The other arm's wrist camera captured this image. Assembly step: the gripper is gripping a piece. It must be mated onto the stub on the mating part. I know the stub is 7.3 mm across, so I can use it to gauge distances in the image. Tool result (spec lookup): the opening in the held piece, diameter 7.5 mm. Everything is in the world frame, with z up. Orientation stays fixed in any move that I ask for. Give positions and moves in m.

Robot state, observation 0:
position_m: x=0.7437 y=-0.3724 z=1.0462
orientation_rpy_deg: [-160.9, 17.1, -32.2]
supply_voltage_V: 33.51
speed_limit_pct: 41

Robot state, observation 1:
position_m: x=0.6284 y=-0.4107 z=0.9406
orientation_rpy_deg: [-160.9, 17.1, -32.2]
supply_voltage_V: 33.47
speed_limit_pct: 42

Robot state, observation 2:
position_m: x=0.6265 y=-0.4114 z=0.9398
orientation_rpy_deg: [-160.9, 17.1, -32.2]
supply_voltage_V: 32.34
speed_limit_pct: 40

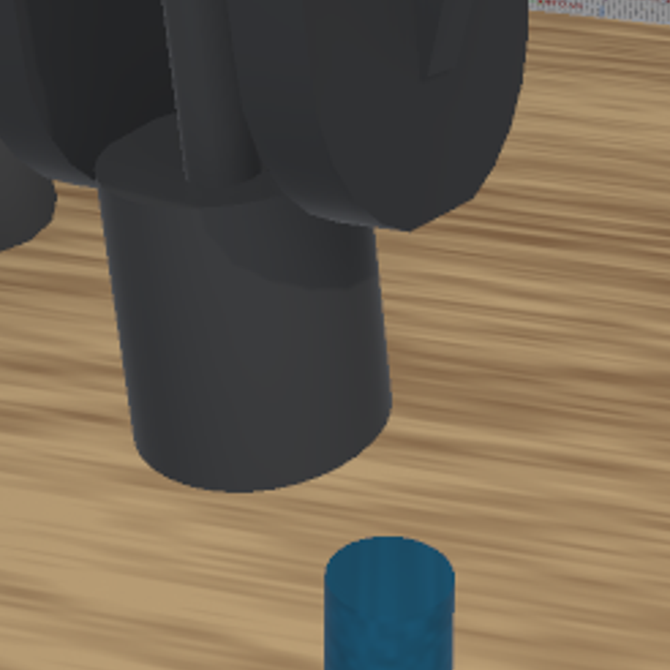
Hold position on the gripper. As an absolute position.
x=0.6265 y=-0.4114 z=0.9398
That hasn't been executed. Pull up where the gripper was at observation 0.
x=0.7437 y=-0.3724 z=1.0462
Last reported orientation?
[-160.9, 17.1, -32.2]
